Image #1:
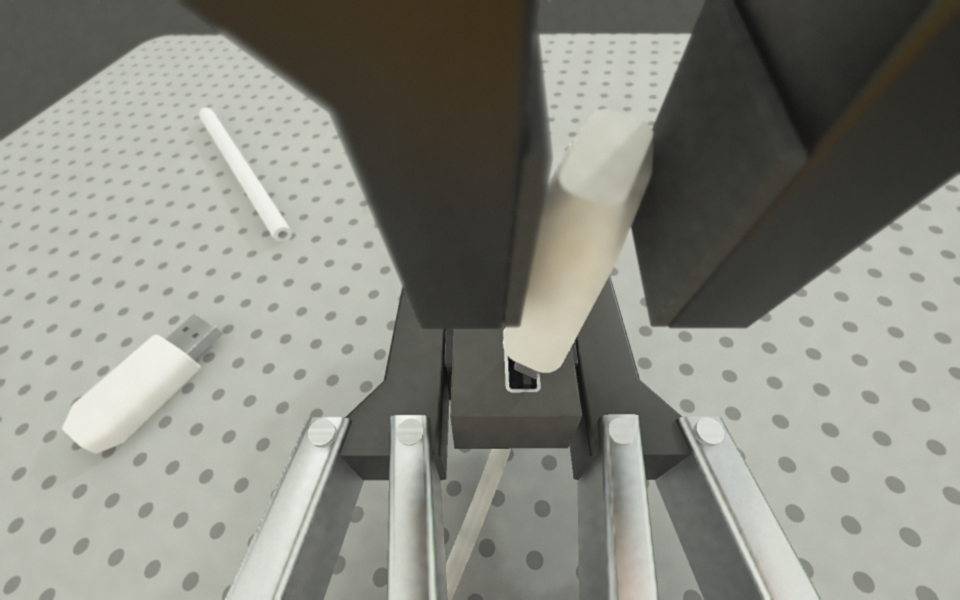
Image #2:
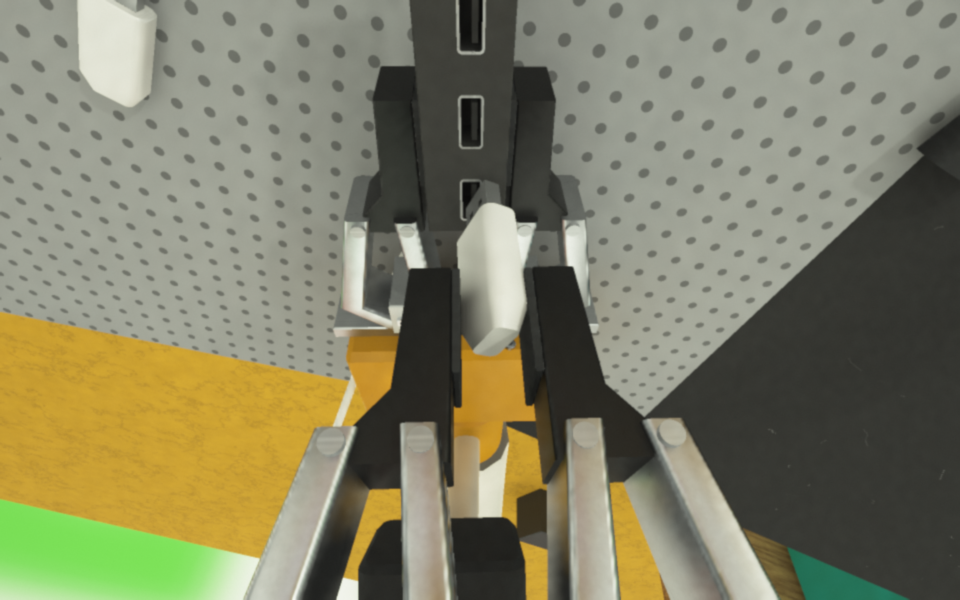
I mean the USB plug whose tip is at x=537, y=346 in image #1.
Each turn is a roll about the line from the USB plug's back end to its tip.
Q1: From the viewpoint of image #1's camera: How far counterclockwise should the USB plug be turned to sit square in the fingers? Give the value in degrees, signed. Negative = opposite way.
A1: 26
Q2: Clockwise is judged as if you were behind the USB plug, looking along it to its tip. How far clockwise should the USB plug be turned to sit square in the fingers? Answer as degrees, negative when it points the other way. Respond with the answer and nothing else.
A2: -26
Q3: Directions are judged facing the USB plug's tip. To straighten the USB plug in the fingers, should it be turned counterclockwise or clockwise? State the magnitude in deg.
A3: Clockwise, 26°
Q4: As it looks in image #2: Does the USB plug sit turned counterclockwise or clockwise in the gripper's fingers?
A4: Clockwise
